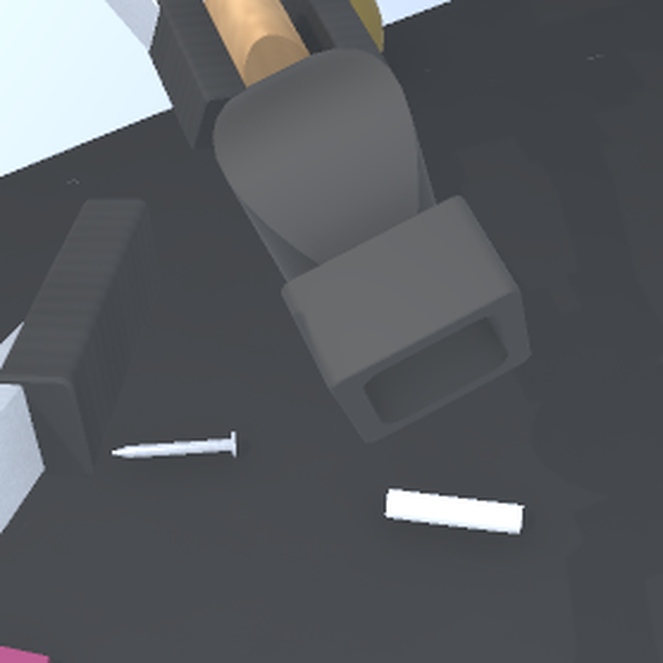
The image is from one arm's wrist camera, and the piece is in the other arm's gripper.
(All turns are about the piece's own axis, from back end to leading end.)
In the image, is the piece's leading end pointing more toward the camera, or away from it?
Toward
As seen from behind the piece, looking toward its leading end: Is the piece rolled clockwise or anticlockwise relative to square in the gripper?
Clockwise
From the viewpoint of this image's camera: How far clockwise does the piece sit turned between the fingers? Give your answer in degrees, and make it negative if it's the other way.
-30
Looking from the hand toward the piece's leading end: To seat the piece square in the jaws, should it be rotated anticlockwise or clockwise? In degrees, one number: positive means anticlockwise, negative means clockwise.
30
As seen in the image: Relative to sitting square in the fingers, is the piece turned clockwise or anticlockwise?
Anticlockwise
